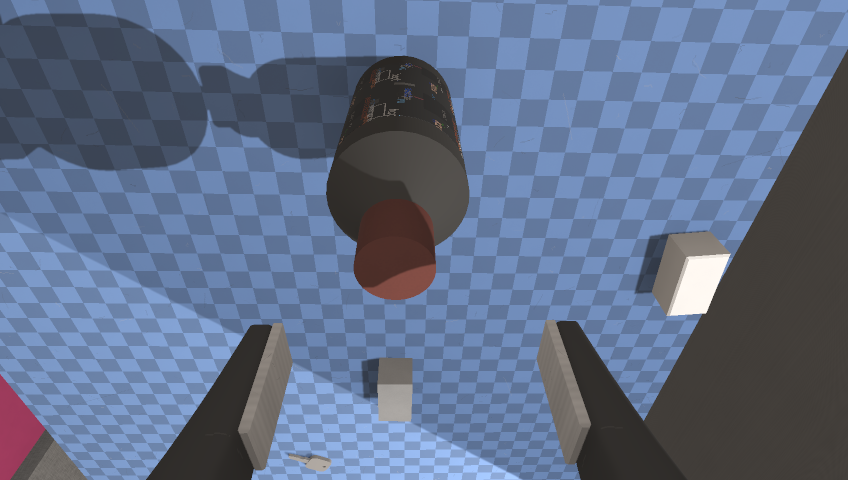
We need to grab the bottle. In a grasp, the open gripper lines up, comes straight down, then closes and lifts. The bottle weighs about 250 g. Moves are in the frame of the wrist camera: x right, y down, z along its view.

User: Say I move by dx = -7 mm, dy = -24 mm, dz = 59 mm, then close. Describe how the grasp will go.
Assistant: It's held firmly, and lifts cleanly.
